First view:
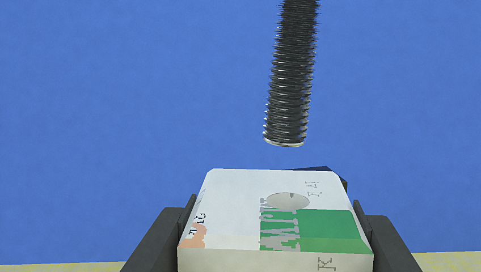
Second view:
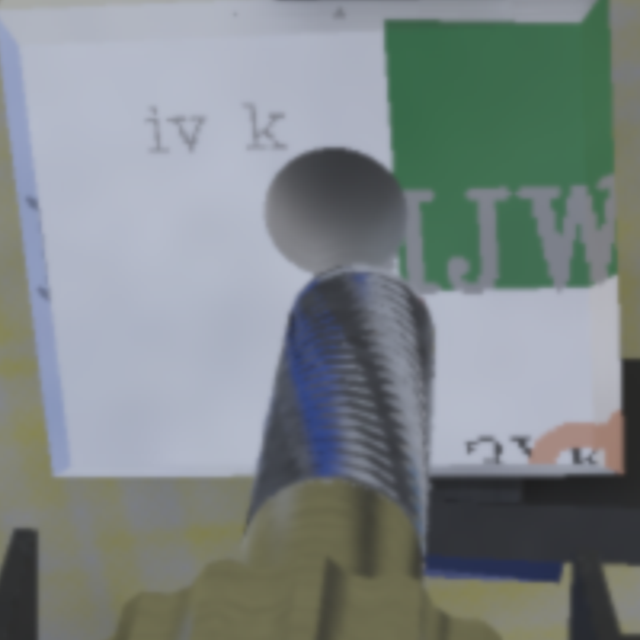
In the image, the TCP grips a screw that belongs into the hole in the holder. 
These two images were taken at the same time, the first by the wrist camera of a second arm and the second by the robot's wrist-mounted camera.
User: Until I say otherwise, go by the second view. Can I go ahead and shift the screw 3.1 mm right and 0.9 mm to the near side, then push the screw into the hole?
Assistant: Not yet. That move goes the wrong way. Tilt the screw's back end 5 deg to the far side, pivoting on its tip. Move the screw 3.1 mm left and 0.9 mm to the near side. Then guide it straight in.
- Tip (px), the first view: (283,140)
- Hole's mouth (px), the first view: (287,200)
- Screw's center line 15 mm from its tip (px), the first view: (291,73)
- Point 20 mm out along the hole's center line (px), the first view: (290,119)
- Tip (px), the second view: (360,331)
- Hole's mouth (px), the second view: (335,213)
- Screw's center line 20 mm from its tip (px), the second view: (344,460)
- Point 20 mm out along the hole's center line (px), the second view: (310,340)
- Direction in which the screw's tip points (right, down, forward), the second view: [0.15, -0.29, 0.94]
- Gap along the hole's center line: 15.8 mm
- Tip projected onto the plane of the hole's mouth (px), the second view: (376,232)
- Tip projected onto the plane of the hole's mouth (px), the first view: (281,205)

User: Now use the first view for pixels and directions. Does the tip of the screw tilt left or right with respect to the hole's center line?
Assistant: Left

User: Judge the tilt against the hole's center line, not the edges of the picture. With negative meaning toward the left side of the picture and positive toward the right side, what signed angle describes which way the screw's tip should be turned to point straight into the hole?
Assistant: +5°
